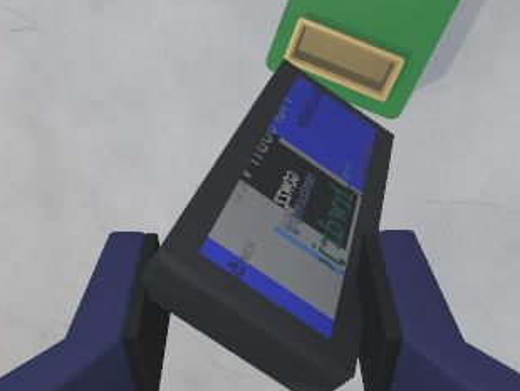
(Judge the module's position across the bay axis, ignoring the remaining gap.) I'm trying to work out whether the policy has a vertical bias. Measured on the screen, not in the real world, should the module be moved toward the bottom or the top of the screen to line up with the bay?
Top

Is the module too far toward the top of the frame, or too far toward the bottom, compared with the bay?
Too far toward the bottom

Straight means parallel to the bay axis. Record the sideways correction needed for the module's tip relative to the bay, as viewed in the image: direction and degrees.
Left, 4°

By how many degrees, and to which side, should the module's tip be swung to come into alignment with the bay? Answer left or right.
4 degrees, left

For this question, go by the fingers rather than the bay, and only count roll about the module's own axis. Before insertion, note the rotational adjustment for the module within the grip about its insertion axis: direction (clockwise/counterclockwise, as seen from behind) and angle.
Counterclockwise, 32°

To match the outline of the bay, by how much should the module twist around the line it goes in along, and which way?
Anticlockwise, 13°.

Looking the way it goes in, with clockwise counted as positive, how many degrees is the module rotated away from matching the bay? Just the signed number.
+13

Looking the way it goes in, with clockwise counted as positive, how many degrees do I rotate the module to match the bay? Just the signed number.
-13

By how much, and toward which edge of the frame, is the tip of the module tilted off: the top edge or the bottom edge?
11° toward the top edge

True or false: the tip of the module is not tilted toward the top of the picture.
False
